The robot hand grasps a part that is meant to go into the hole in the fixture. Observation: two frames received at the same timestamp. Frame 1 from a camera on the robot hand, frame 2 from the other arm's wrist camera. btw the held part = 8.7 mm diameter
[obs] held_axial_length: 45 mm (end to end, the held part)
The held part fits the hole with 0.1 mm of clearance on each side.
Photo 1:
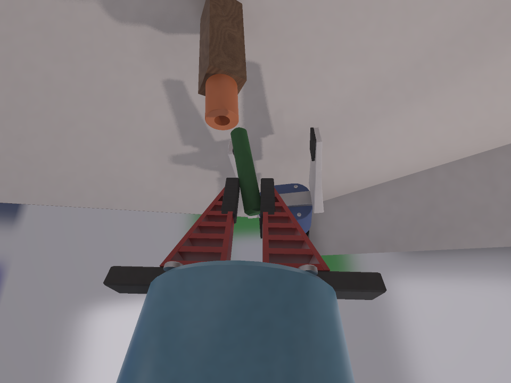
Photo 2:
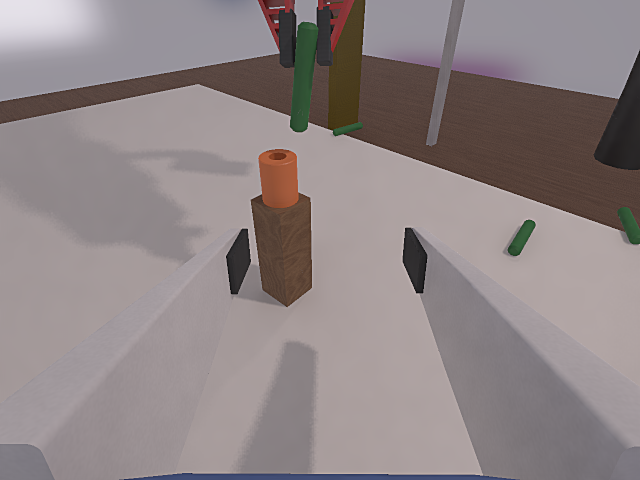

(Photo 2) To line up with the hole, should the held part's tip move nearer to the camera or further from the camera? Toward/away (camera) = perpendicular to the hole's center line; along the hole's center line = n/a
Nearer
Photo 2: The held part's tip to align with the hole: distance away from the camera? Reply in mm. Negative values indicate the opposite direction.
-3.4
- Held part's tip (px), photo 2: (298,130)
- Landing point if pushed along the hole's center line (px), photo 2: (299,152)
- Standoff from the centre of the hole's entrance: 11.5 mm
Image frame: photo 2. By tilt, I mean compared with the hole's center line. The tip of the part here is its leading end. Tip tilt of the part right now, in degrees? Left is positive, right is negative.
+7°
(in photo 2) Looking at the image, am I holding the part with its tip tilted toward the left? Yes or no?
Yes
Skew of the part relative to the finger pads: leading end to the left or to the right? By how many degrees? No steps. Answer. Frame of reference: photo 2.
12 degrees left
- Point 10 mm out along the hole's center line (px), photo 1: (222,136)
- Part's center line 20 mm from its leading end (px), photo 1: (244,164)
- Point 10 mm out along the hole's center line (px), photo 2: (276,136)
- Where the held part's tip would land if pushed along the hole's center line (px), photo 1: (237,112)
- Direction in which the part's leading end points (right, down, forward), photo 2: [-0.13, 0.78, 0.61]
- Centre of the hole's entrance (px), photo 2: (277,156)
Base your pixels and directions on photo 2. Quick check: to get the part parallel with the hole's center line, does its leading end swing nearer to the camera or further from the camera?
Nearer
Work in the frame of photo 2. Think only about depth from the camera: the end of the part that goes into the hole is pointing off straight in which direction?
Away from the camera
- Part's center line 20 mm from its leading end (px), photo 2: (302,87)
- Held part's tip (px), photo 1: (238,130)
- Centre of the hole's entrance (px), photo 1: (222,120)
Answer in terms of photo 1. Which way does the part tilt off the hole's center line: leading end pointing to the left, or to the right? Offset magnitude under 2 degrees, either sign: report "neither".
Left
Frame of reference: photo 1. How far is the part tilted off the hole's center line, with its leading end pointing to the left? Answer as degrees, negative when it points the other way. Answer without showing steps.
7
